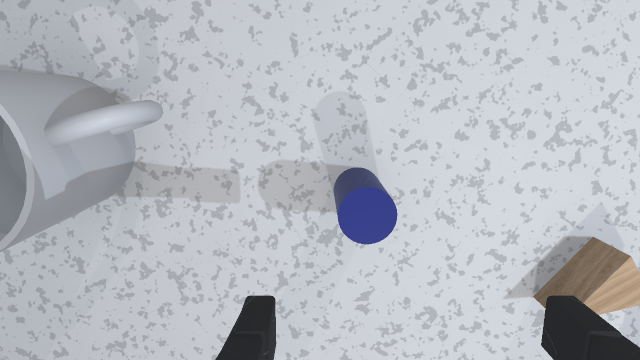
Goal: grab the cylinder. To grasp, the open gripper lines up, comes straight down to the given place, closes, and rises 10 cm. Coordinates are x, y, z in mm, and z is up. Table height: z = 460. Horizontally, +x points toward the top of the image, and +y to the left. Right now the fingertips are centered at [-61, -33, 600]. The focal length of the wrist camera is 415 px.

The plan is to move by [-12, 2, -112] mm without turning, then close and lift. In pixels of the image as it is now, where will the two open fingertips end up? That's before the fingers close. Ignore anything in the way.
[292, 233] and [430, 233]

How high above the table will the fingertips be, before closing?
28 mm

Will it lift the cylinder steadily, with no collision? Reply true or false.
false

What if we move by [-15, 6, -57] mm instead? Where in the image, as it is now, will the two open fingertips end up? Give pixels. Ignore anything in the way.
[275, 281] and [454, 281]

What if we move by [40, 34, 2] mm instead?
[143, 188] and [435, 189]

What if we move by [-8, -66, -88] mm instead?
[425, 242] and [579, 242]

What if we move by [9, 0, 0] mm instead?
[275, 291] and [546, 292]

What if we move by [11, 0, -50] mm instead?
[288, 229] and [480, 229]

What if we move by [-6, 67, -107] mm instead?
[171, 226] and [314, 226]
